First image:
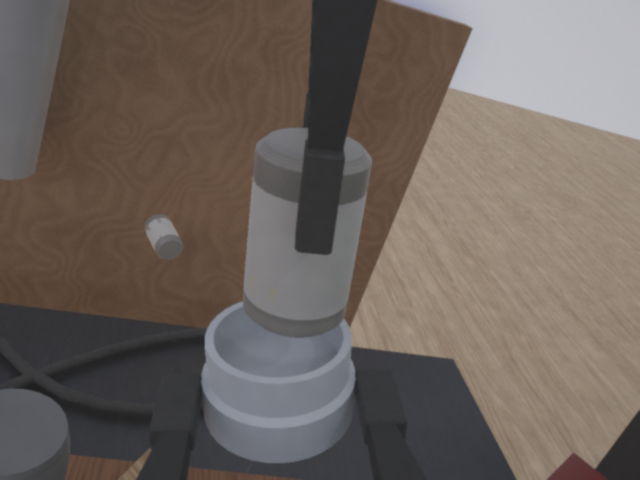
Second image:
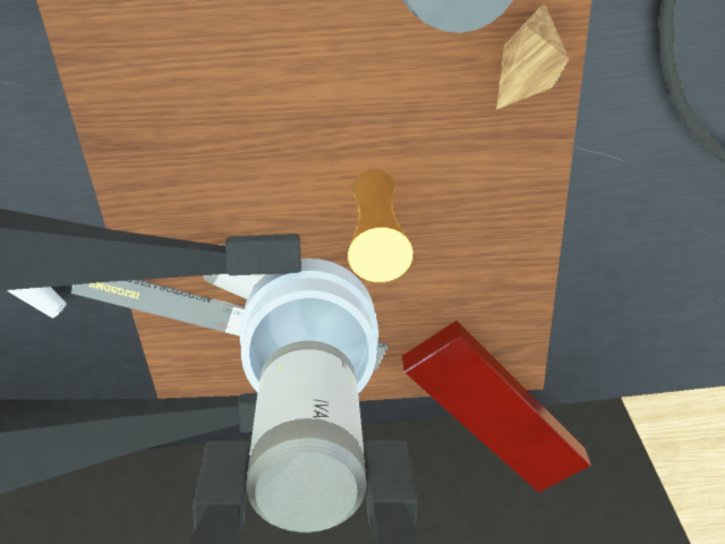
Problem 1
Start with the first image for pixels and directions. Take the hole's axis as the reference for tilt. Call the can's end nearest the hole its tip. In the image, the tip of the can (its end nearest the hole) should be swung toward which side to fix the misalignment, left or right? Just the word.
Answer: right

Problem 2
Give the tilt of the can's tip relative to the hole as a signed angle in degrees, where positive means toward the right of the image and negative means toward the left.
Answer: -6°

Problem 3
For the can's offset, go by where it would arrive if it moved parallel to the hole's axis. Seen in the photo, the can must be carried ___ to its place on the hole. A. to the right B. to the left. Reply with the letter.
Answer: B
